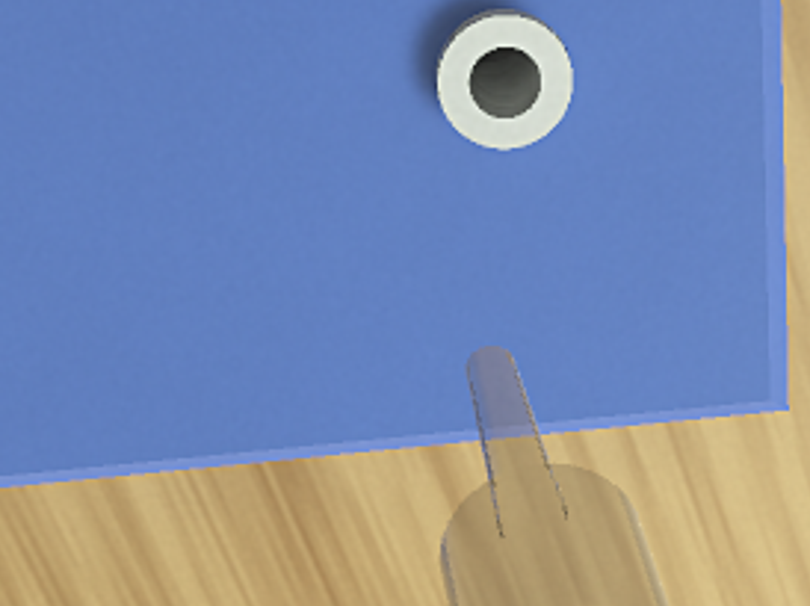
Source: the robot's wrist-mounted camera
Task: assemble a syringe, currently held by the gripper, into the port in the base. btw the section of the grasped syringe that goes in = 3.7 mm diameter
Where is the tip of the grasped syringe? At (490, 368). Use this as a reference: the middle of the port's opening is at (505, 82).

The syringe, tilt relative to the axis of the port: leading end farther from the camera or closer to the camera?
closer

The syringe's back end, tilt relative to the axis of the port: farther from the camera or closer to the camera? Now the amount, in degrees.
farther, 6 deg

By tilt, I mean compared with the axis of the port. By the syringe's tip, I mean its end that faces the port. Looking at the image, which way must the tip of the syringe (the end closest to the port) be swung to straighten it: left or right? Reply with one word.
right

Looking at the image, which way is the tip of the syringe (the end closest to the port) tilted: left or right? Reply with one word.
left

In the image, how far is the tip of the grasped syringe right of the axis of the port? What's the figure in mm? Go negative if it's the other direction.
-5.6

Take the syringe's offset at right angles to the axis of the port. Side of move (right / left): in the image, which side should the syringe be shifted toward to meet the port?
Right
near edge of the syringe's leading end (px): (485, 346)
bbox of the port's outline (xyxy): [469, 46, 541, 118]
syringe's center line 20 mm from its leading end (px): (540, 548)
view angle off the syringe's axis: 29 deg
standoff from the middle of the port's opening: 59.8 mm
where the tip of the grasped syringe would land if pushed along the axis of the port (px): (436, 89)
